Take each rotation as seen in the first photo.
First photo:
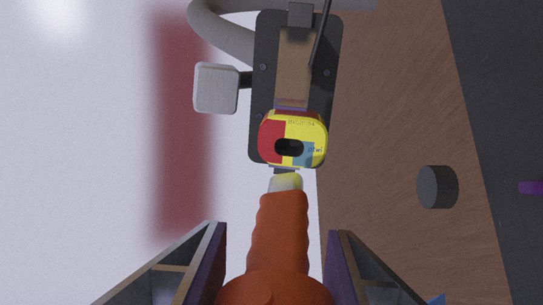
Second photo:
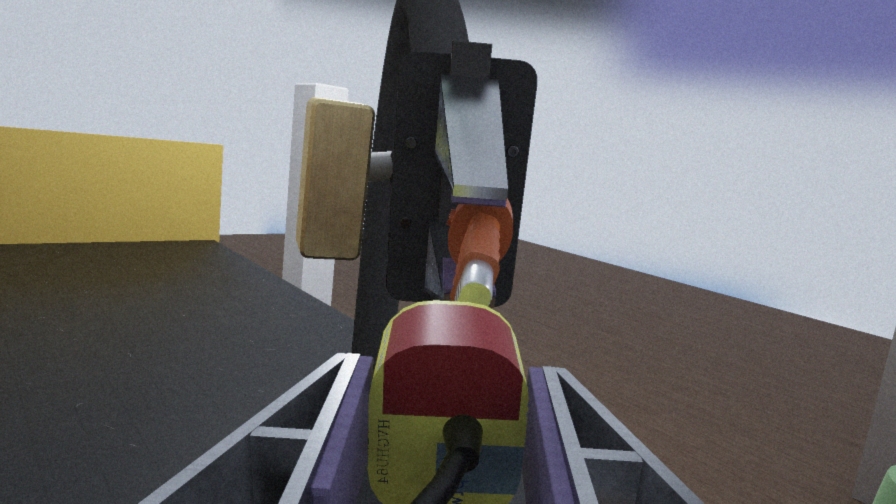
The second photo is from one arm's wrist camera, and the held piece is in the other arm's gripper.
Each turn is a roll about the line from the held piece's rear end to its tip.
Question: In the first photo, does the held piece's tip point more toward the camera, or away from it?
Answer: away
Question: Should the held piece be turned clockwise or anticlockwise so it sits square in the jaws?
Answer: clockwise
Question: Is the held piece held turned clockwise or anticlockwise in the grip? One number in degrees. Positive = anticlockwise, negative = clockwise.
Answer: 14
